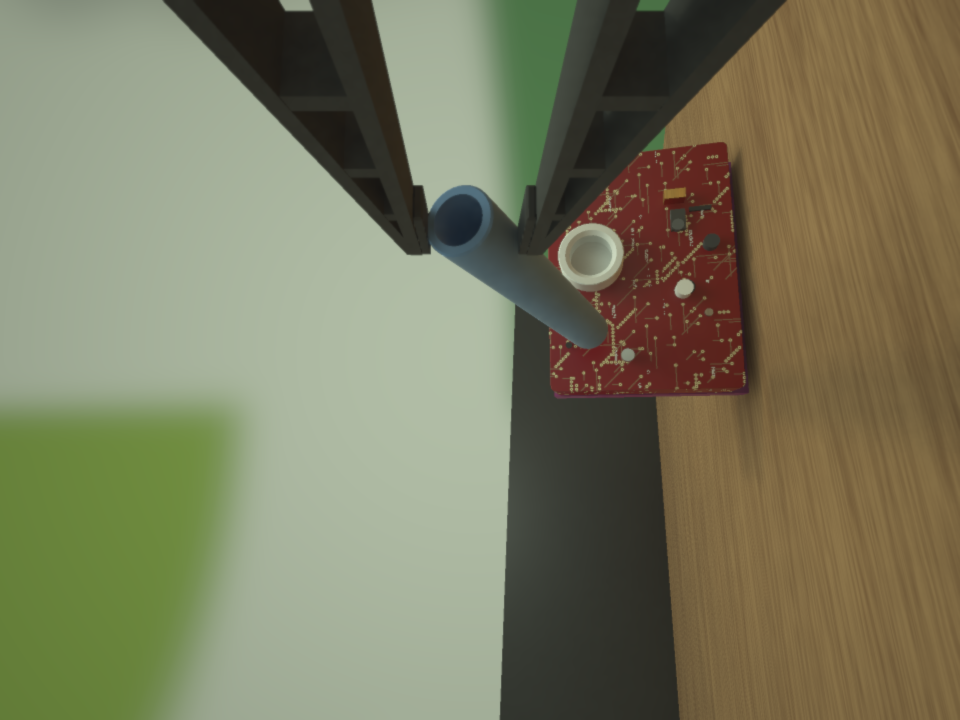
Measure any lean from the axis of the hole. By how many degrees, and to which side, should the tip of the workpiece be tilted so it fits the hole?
10° to the left
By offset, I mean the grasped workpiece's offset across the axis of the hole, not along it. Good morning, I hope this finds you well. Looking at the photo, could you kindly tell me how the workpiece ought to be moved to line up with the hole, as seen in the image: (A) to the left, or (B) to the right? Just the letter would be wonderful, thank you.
B
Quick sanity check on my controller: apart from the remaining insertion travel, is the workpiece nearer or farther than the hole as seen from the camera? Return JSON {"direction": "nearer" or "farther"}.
{"direction": "nearer"}
